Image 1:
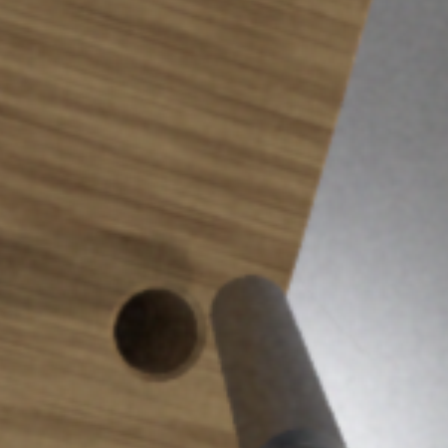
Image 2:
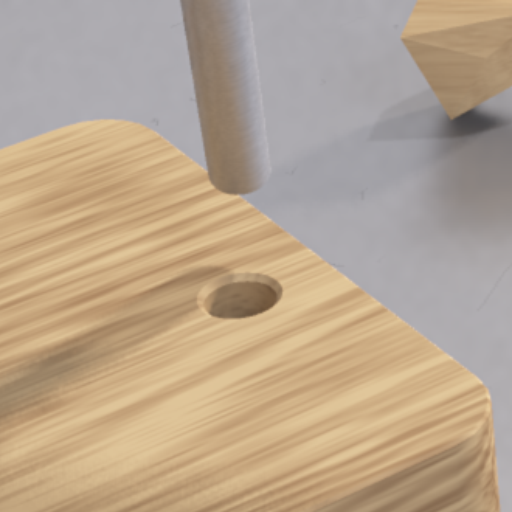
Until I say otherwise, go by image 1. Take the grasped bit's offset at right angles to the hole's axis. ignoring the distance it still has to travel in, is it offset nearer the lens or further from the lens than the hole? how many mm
further from the lens, 5 mm
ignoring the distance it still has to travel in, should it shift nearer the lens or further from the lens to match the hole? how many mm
nearer the lens, 5 mm
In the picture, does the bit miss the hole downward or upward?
It misses upward in the picture.
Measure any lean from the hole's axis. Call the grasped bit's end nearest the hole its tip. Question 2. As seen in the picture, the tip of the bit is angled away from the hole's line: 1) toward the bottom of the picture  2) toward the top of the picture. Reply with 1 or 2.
2
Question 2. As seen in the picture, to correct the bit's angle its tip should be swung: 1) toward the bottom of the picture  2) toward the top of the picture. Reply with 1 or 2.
1
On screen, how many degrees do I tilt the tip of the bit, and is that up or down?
16°, down
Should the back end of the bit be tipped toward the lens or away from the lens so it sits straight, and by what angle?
Away from the lens, 9°
